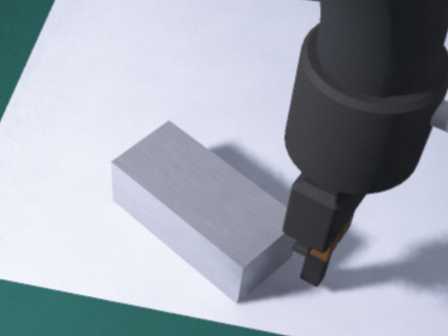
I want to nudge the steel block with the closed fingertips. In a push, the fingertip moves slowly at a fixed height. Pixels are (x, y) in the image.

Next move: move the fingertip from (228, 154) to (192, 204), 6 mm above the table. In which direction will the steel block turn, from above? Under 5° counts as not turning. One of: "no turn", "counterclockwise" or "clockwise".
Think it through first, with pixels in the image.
In the image, it goes mostly down.
The center of mass is at (201, 209). Projected to the push's height, it's at (200, 223).
The push's line passes left of the center of mass.
Pushing down, left of the center of mass, turns it counterclockwise.
Answer: counterclockwise
